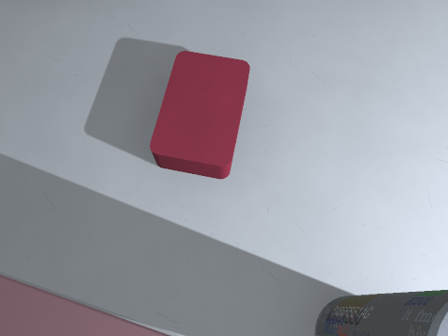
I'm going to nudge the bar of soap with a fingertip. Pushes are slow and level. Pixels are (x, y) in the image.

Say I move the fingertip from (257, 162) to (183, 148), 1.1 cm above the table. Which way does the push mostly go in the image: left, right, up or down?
left

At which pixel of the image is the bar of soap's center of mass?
(202, 113)

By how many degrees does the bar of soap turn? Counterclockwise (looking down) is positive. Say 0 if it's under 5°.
-42
